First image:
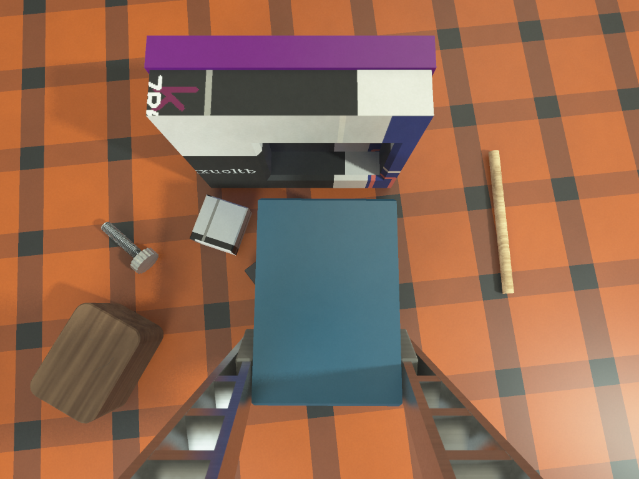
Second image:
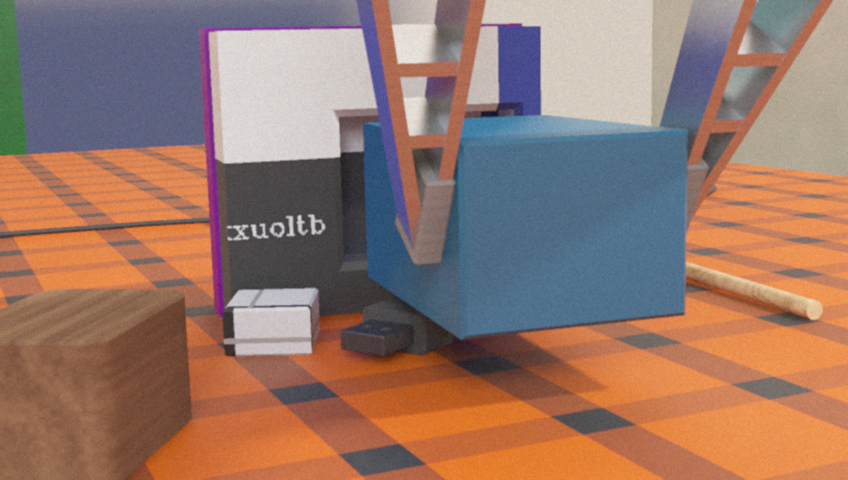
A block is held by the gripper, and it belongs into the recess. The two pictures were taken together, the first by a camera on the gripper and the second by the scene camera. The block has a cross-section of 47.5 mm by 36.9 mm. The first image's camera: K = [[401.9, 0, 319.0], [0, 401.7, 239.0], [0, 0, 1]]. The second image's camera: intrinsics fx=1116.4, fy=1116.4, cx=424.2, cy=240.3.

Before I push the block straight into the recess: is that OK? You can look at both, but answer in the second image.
Yes. It's lined up and straight, so slide it straight in.
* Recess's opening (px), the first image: (326, 164)
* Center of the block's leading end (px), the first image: (326, 210)
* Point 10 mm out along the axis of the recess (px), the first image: (326, 188)
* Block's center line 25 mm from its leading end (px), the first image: (326, 275)
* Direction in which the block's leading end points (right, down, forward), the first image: [0.00, -0.99, 0.17]
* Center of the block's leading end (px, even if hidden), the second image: (457, 193)
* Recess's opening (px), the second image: (432, 185)
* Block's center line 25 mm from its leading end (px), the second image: (495, 206)
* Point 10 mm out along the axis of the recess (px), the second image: (445, 189)
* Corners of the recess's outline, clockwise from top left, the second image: (340, 117), (516, 109), (518, 249), (345, 263)
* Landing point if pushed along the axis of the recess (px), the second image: (432, 185)
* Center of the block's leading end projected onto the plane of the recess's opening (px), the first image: (326, 164)
